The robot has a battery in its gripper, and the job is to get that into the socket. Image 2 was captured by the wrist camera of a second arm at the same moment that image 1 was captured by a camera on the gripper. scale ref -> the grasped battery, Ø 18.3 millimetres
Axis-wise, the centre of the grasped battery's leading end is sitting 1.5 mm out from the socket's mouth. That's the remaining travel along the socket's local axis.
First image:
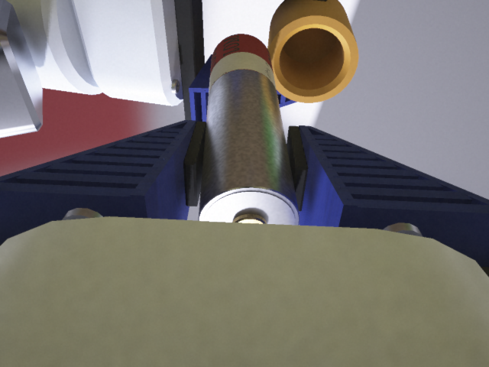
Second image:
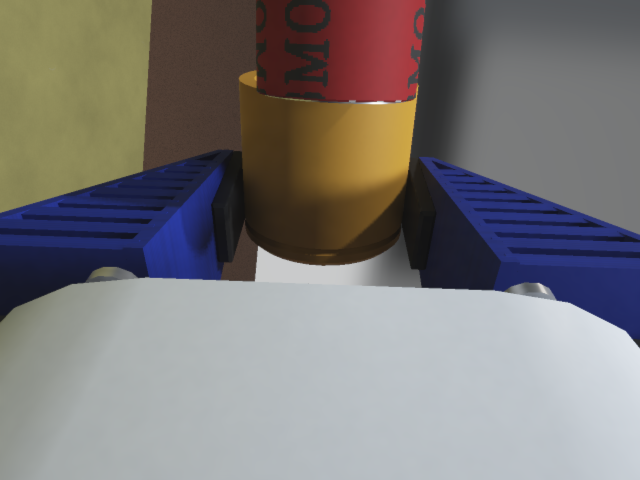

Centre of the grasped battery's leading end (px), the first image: (241, 63)
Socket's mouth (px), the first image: (311, 63)
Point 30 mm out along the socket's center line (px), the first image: (317, 115)
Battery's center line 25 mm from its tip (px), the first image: (243, 106)
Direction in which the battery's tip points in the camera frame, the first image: [-0.03, -0.68, 0.73]
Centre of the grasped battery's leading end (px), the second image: (335, 96)
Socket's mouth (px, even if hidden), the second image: (328, 79)
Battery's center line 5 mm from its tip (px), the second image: (338, 50)
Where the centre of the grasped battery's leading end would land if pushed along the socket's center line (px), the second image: (335, 109)
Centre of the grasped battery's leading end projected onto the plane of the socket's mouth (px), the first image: (241, 60)
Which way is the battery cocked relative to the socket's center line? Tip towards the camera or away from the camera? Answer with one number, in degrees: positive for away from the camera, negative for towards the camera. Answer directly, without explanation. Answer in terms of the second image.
-7
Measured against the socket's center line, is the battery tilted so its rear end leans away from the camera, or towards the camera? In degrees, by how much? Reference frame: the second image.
7° away
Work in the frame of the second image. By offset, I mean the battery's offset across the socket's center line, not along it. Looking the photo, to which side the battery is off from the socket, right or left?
Right
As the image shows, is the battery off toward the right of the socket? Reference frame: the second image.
Yes
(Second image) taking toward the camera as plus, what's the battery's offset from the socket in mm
+22 mm
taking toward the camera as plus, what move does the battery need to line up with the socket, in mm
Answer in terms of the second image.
-22 mm
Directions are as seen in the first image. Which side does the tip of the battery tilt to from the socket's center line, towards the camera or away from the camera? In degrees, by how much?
1° towards
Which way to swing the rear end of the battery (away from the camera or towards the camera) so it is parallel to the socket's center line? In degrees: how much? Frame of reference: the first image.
1° towards
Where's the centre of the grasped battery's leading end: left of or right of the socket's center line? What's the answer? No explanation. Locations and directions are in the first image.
Left
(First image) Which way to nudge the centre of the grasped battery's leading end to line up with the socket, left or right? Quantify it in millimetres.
22 mm right
